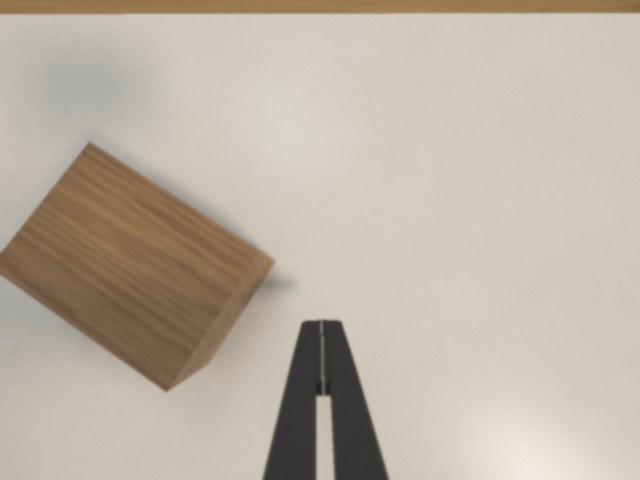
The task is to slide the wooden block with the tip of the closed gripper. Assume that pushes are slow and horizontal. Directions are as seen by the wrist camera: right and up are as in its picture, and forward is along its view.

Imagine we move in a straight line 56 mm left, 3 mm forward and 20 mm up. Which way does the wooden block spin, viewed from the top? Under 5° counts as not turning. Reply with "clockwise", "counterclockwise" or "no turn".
no turn

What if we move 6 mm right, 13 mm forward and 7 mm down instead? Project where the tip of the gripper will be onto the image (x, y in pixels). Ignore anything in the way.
[333, 333]

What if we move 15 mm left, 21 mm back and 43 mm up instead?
[283, 225]

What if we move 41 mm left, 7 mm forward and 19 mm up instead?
[232, 281]

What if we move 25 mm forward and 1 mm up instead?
[321, 310]

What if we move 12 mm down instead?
[321, 351]
